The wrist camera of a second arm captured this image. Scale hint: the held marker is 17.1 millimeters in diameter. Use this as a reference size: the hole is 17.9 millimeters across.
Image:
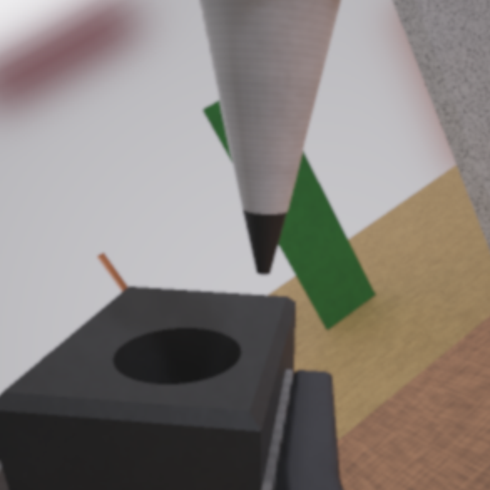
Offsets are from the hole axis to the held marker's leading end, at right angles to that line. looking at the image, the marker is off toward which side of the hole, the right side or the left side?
the right side

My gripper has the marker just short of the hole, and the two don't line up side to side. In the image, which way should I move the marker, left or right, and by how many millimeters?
Left, 11.4 mm

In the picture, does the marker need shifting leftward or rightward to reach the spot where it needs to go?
It needs shifting leftward.

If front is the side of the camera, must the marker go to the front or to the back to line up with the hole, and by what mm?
To the back, 8.9 mm.

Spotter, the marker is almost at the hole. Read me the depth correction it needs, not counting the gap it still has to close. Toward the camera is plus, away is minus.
-8.9 mm

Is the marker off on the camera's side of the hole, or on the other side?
the camera's side
